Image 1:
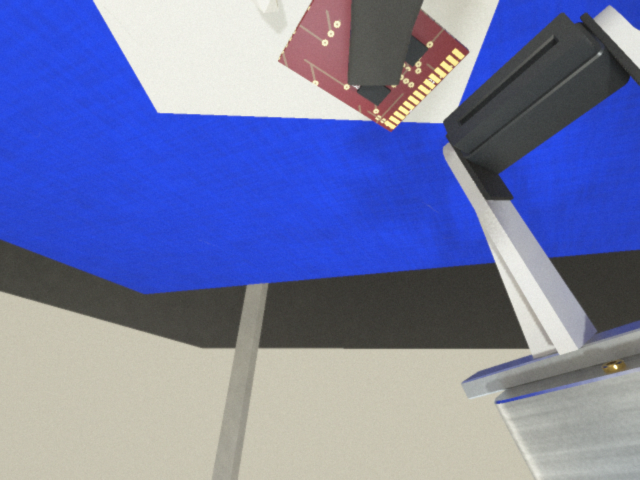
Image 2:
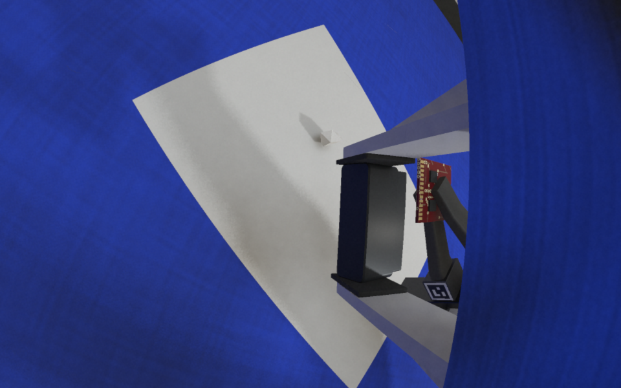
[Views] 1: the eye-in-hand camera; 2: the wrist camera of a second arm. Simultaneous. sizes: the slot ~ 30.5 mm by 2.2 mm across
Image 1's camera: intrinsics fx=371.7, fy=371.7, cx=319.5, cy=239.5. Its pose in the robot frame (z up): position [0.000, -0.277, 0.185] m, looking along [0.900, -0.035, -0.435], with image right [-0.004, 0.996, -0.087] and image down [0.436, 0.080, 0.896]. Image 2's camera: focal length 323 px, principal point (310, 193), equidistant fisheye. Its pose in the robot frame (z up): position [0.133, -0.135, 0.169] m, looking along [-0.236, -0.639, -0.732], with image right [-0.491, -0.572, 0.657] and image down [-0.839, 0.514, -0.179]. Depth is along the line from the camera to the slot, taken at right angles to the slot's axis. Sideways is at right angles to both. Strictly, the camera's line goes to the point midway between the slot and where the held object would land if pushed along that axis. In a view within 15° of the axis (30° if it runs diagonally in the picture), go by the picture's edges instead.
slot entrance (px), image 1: (502, 85)
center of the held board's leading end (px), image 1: (426, 94)
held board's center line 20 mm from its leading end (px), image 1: (372, 55)
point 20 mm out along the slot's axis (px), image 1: (458, 50)
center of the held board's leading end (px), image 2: (417, 190)
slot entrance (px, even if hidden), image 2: (393, 220)
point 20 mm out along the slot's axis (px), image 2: (419, 219)
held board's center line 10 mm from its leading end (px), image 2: (427, 190)
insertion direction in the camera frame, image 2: [-0.80, -0.03, -0.60]
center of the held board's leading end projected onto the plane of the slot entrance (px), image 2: (394, 188)
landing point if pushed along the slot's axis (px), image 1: (464, 119)
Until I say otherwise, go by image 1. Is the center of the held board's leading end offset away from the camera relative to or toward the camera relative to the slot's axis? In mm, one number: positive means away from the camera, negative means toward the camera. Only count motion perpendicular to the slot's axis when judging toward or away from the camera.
3.7
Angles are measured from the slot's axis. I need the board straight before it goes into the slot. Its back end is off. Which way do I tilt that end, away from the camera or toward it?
Toward the camera.
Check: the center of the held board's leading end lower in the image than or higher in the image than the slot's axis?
lower
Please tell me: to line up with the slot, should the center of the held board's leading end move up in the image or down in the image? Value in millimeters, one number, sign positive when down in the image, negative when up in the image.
-13.0
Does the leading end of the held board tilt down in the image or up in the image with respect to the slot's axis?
down
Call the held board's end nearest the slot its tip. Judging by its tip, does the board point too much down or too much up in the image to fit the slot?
down
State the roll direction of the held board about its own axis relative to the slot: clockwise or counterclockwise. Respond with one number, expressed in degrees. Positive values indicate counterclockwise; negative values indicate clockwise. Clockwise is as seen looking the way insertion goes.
0
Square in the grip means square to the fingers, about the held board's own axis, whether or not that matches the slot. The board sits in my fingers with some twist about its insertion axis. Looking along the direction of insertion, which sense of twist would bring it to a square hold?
Clockwise
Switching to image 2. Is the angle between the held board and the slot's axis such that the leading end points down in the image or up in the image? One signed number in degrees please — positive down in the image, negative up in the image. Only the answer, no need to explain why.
0
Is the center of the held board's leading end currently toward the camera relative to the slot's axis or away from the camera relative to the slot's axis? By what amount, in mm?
toward, 0.6 mm
